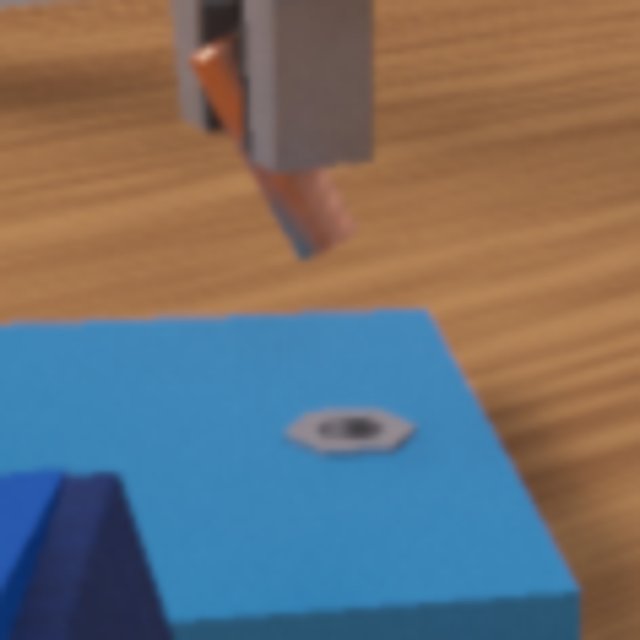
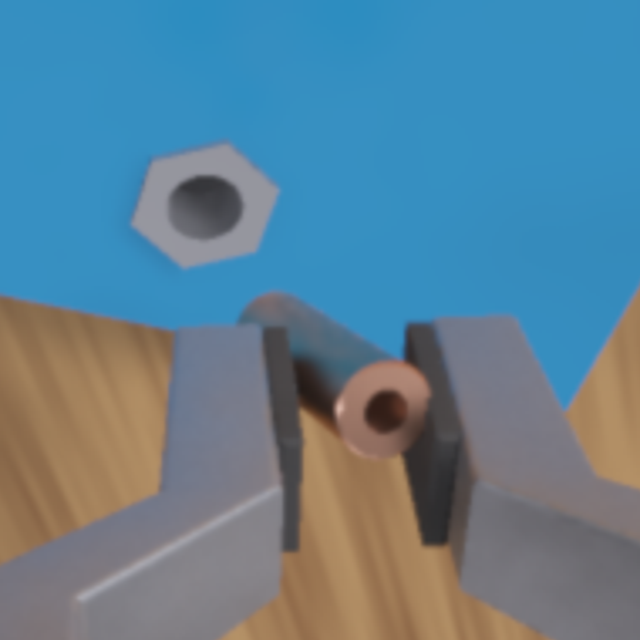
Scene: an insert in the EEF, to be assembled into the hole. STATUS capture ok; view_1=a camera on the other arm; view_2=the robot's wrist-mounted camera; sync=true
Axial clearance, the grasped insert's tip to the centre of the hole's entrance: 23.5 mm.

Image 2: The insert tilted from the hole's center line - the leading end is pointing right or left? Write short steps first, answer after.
Leading end at [274, 332]
20 mm back along its center line: [347, 384]
If it were straight, that would be at [293, 465]
The difference has a component of 62.2 px right
At about 11.04 px/mm, that's 62.2 / 11.04 = 5.6 mm
Its tail end leans asin(5.6 / 20) = 16° that way, so its leading end points left
Answer: Left
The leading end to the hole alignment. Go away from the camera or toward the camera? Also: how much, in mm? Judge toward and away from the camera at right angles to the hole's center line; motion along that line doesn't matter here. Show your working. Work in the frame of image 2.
Image 2: leading end at [274, 332], hole at [204, 208]
Image 1: leading end at [328, 244], hole at [350, 428]
Let g be the gap along the axis, d the offset away from image 2's camera, and s the offset to the right in image 2
s ≈ 6.0 mm
In image 2 it looks 13.4 mm out along the axis: 0.55 g + 0.84 d - 0.03 s = 13.4
In image 1 it looks 24.0 mm out along the axis: 0.94 g + 0.17 d + 0.3 s = 24.0
Solving: g = 23.5 mm, d = 0.8 mm
Answer: 0.8 mm toward
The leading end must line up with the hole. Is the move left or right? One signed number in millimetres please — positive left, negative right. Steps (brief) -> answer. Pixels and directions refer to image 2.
Leading end at [274, 332], hole at [204, 208]
Gap along the axis ≈ 23.5 mm
Pushed straight in, it lands at [257, 207]
Its miss has a component of 52.1 px right
Scale that way ≈ 8.73 px/mm
Offset = 52.1 / 8.73 = 6.0 mm
Answer: 6.0
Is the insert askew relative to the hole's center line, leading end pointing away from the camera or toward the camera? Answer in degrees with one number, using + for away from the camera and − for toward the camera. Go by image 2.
22
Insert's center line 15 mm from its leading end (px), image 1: [271, 140]
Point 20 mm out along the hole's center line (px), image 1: [347, 282]
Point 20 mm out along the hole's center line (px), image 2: [214, 312]
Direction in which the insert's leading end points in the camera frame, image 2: [-0.24, -0.25, 0.94]
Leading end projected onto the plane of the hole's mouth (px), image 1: [332, 414]
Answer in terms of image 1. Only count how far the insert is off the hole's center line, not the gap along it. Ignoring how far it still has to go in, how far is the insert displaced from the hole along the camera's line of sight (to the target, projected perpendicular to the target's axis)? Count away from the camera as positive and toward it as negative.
+5.6 mm
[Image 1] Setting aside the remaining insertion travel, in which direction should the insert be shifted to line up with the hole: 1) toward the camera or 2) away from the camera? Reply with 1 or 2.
1
